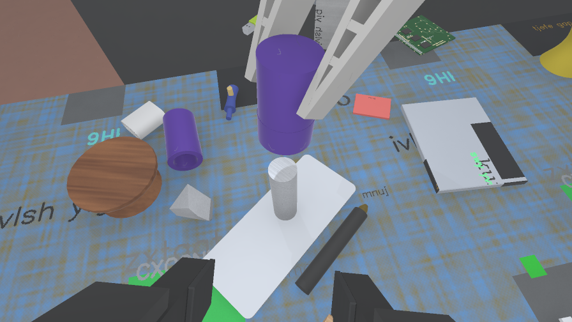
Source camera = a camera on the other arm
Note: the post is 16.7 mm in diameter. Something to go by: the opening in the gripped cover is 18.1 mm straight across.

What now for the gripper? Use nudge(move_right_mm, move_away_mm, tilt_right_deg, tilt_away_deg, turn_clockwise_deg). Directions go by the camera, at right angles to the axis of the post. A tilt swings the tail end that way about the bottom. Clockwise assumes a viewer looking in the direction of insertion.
nudge(-2.3, -1.7, -5, -5, 0)

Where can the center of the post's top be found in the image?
(282, 169)

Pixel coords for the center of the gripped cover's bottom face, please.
(284, 134)

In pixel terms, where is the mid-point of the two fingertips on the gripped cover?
(283, 98)

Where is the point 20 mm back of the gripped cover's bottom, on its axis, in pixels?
(287, 103)

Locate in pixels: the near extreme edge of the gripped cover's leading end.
(286, 155)

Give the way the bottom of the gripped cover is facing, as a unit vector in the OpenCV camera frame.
[-0.05, 0.61, 0.79]

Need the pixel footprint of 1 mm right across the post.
1.8

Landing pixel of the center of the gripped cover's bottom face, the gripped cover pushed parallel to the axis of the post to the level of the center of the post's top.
(286, 166)

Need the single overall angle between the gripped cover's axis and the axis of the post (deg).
7
